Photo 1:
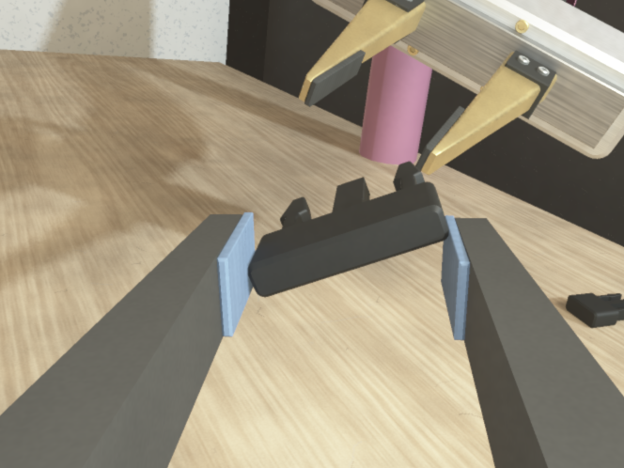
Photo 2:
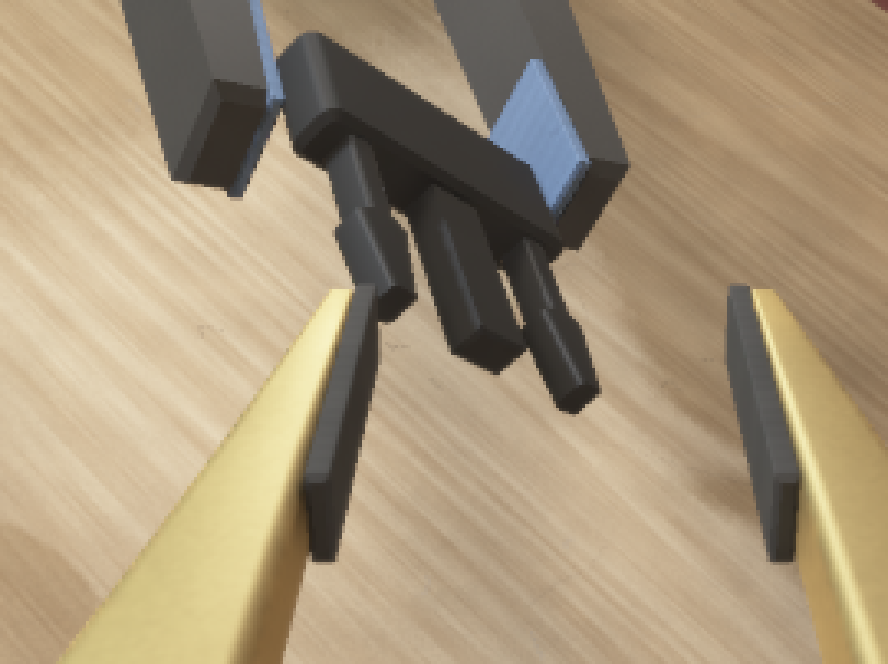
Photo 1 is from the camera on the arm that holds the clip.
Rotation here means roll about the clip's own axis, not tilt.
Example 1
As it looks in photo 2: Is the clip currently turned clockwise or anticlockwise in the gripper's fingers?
Clockwise
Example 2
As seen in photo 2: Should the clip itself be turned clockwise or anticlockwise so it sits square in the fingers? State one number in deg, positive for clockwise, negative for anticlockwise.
-20.2
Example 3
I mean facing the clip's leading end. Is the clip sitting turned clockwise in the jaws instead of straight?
Yes
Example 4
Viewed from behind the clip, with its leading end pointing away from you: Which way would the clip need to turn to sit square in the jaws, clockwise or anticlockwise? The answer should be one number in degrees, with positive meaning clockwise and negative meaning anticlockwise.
+20.2
